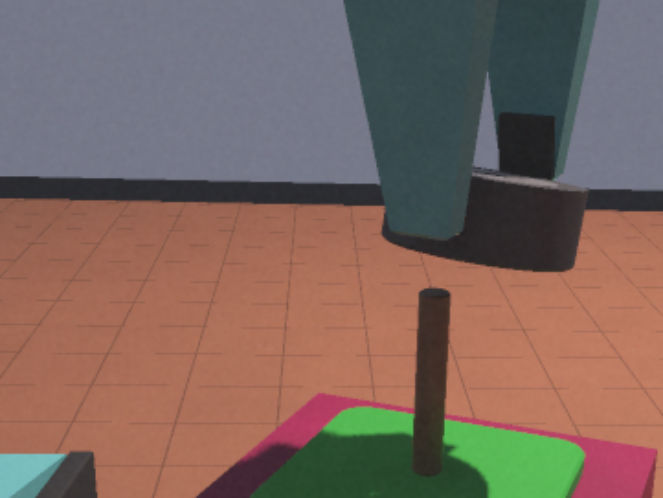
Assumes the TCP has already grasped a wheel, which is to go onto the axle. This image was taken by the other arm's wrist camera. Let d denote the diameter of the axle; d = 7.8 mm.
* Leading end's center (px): (476, 251)
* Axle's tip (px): (435, 291)
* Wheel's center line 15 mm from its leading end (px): (487, 190)
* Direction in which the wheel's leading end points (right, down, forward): [-0.16, 0.97, 0.18]
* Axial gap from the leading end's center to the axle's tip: 9 mm
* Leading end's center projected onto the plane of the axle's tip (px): (474, 288)
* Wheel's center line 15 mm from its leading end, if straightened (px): (480, 191)
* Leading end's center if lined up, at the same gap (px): (436, 254)
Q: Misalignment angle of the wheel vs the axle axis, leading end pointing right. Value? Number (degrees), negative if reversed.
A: -7
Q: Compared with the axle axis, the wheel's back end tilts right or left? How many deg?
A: Right, 7°
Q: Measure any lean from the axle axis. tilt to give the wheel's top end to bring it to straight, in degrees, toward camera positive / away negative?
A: +7°
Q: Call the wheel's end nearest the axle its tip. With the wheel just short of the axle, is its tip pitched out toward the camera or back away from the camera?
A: Out toward the camera
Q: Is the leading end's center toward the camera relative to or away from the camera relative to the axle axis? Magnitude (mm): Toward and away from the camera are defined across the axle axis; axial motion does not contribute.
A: Away, 5 mm
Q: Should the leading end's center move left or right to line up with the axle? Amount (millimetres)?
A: Left, 10 mm
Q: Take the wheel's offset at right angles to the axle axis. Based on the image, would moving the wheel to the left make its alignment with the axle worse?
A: No
